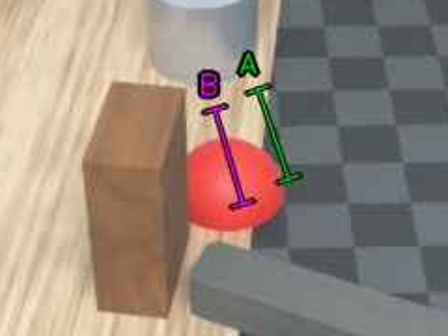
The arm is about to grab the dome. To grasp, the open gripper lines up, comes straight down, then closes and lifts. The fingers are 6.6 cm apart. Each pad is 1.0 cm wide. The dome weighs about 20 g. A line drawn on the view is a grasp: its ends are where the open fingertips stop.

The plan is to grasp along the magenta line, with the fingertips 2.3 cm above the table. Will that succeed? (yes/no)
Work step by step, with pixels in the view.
Open fingertips: (214, 109) and (242, 203)
Way in: clear.
The fingers overlap it by 0.2 cm from their tips.
They meet a corner or a slope.
That's too steep for friction to hold.
Answer: no
